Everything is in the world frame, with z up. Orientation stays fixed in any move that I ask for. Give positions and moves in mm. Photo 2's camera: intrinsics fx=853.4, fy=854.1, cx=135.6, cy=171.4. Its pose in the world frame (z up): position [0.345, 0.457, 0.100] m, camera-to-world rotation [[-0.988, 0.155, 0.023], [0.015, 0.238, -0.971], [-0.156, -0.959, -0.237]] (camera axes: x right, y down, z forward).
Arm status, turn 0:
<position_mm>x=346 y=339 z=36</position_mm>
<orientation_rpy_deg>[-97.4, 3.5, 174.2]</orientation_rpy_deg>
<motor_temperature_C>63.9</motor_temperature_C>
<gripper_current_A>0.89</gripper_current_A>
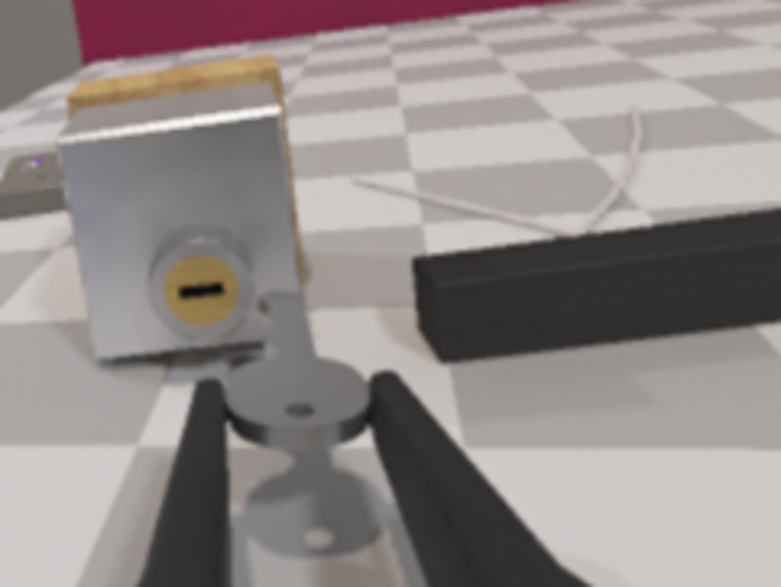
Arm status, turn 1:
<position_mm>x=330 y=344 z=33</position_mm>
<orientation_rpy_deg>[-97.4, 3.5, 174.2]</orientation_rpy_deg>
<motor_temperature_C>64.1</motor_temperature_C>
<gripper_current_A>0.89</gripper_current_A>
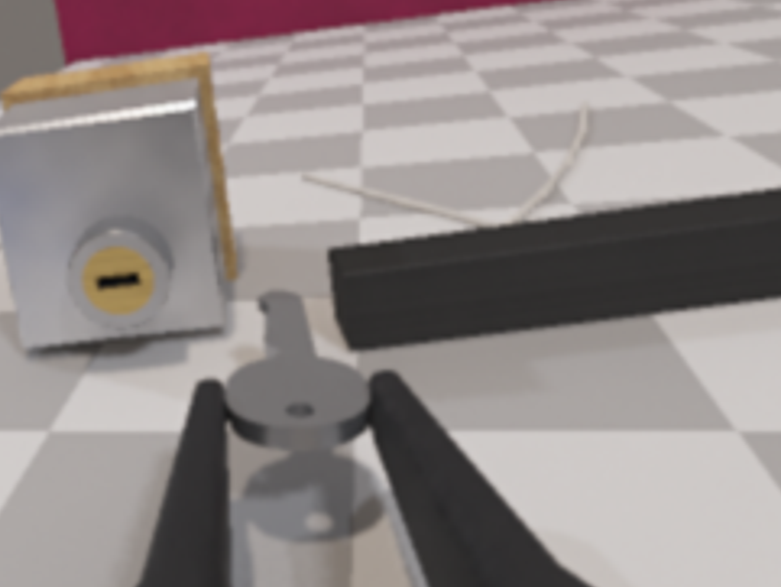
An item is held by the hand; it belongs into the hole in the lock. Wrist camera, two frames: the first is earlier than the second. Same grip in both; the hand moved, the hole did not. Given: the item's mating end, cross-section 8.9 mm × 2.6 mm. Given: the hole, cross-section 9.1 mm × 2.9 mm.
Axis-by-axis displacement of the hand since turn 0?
x=-16 y=5 z=-3
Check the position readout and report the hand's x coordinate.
330
